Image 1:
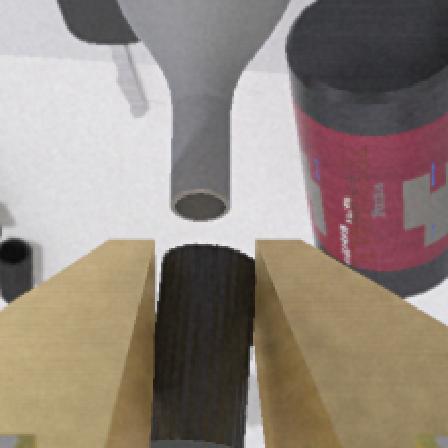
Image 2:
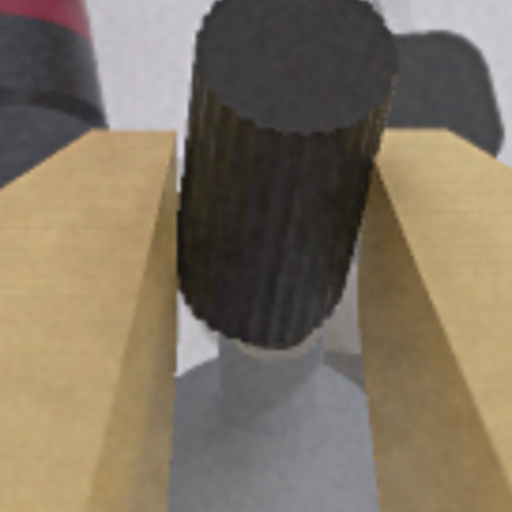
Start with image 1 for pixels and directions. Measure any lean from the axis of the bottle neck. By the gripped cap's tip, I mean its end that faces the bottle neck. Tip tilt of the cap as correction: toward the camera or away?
As correction, the tip should be tilted 6.0° away from the camera.
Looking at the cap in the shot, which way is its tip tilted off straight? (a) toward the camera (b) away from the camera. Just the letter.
a
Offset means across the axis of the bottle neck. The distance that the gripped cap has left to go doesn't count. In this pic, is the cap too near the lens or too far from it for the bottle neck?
Too near
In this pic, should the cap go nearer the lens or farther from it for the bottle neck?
Farther
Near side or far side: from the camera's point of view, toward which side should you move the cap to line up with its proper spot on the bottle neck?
Far side
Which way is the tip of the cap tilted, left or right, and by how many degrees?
Right, 4.0 degrees
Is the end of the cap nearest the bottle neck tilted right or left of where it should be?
right
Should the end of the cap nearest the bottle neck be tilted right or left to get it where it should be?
left
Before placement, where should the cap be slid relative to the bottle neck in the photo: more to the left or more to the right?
It should be slid more to the left.
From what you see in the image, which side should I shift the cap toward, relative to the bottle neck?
The left
